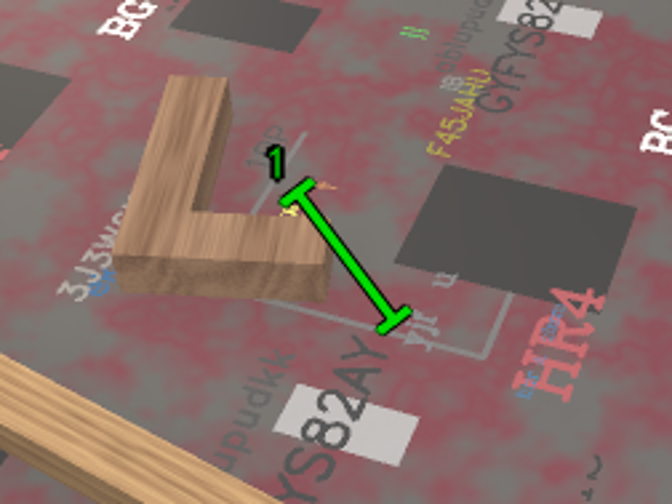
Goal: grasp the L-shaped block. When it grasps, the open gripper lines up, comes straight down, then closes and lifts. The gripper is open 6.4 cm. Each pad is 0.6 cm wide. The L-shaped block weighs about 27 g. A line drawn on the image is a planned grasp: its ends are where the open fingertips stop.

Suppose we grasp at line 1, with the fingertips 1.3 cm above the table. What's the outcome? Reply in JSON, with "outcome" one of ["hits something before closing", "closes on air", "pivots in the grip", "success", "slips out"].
{"outcome": "slips out"}
